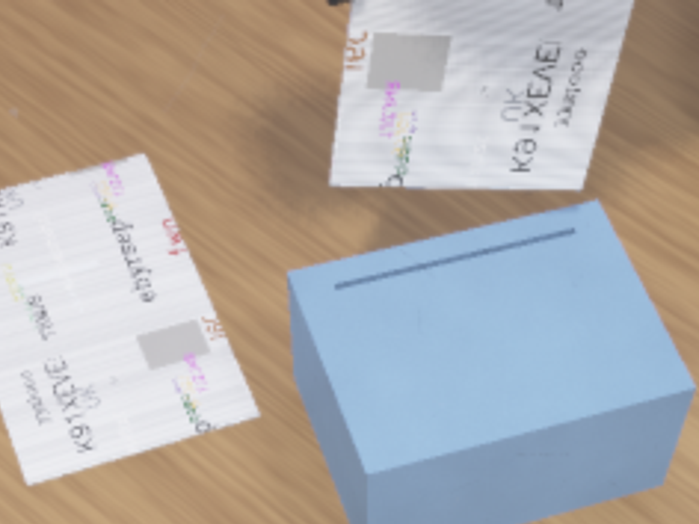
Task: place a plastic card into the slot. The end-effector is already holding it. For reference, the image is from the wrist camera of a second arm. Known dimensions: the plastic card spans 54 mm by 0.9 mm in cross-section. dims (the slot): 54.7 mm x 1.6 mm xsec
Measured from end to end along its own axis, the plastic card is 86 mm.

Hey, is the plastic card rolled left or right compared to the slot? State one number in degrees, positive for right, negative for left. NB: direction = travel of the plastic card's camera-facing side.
-6
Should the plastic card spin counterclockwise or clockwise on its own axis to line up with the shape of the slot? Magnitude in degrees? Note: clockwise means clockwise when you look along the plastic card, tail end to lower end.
Counterclockwise, 6°
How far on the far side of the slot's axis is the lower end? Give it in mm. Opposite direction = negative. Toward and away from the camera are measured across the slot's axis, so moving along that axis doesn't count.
3.9
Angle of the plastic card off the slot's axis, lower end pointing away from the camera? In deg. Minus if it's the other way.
-14
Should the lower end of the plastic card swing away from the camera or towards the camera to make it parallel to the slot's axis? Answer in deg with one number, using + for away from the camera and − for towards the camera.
14
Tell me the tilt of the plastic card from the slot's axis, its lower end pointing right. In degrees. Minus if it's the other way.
-6
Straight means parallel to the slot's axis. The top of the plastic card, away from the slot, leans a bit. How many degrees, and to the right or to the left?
6° to the right
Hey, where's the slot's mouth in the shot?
(457, 258)
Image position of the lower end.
(458, 187)
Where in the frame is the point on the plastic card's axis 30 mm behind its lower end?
(487, 43)
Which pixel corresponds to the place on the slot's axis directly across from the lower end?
(462, 202)
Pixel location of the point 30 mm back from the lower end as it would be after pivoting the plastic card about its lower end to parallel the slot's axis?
(468, 64)
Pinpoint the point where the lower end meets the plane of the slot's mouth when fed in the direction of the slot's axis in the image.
(453, 243)
